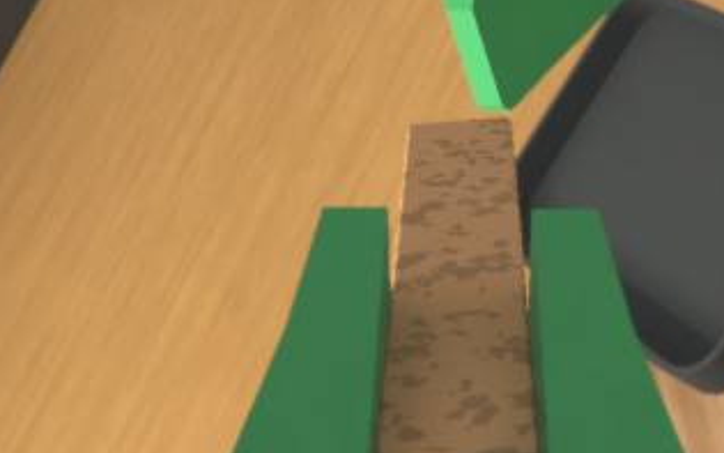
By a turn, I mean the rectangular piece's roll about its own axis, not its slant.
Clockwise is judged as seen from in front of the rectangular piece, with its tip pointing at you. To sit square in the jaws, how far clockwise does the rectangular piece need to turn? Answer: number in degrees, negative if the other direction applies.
-5
